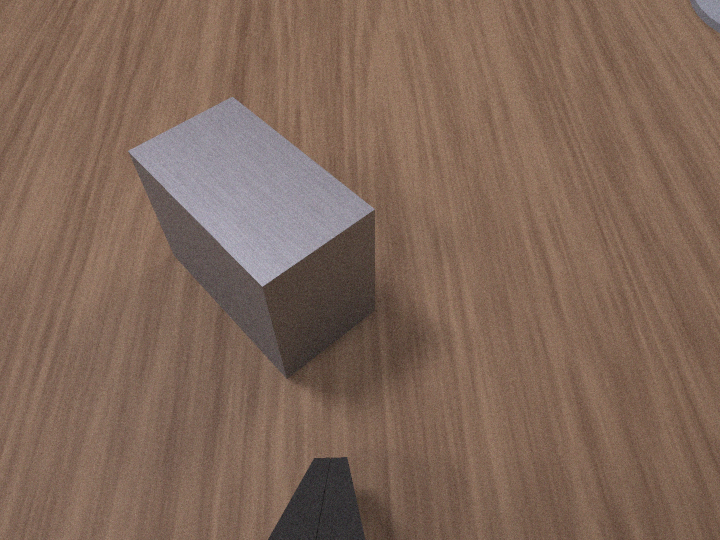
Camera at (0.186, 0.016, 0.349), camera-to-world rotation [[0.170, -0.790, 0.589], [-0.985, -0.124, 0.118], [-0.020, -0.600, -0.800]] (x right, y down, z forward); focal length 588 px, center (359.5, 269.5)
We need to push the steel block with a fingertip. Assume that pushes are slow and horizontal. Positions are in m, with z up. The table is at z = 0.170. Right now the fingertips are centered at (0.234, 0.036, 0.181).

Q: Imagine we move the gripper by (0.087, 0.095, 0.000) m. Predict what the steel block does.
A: It slides along with almost no turn.
